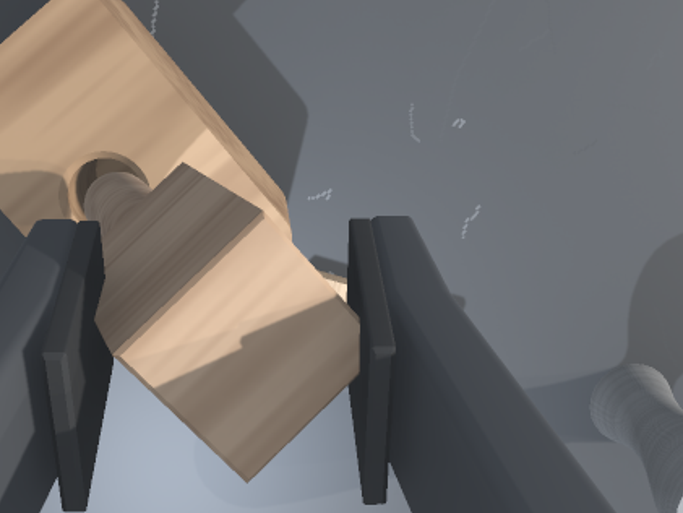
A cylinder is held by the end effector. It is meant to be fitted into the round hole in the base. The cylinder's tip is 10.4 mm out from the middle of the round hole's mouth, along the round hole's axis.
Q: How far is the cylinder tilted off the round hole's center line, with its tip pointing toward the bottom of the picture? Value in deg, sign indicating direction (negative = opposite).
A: -1
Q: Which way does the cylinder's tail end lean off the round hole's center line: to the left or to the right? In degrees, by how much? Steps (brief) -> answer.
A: Tip at (118, 205)
50 mm back along its center line: (175, 266)
If it were straight, that would be at (71, 266)
The difference has a component of 102.4 px to the right
At about 7.69 px/mm, that's 102.4 / 7.69 = 13.3 mm
Its tail end leans asin(13.3 / 50) = 15° that way, so its tip points to the left
=> right, 15 deg
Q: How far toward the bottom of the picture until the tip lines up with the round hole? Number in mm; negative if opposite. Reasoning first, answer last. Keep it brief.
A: Tip at (118, 205), round hole at (105, 197)
Gap along the axis ≈ 10.4 mm
Pushed straight in, it lands at (125, 196)
Its miss has a component of 0.5 px toward the top of the picture
Scale that way ≈ 5.42 px/mm
Offset = 0.5 / 5.42 = 0.1 mm
=> +0.1
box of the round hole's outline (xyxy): [66, 159, 143, 235]
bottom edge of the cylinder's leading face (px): (119, 238)
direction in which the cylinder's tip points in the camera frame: [-0.32, -0.24, 0.92]
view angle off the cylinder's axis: 13 deg
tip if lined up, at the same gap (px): (97, 206)
